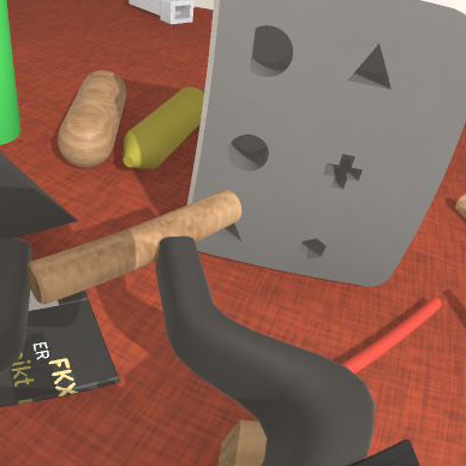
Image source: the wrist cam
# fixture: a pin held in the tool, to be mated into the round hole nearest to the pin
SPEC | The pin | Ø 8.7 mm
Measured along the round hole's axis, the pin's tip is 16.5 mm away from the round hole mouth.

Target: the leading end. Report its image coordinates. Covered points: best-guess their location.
(230, 205)
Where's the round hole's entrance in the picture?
(248, 153)
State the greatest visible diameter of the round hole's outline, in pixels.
41 px
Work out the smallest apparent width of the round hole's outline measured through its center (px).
36 px
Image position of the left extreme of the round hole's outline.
(227, 149)
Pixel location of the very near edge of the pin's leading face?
(233, 193)
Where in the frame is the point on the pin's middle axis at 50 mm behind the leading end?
(39, 282)
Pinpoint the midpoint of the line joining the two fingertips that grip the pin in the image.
(94, 254)
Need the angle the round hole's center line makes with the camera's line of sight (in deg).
31 degrees
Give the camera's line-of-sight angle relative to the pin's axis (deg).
48 degrees
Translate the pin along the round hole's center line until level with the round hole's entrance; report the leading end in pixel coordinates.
(238, 169)
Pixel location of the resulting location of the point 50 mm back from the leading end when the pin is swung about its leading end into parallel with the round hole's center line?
(172, 385)
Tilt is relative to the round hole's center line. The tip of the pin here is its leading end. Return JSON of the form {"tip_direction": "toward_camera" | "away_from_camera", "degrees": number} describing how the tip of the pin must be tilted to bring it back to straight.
{"tip_direction": "toward_camera", "degrees": 4}
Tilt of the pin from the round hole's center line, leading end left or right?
right
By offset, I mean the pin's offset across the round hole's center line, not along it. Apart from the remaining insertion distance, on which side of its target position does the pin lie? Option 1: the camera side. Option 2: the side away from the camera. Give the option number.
2
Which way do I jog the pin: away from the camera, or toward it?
toward
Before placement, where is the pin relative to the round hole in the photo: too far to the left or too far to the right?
It's too far to the left.
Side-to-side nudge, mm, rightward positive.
1.6 mm
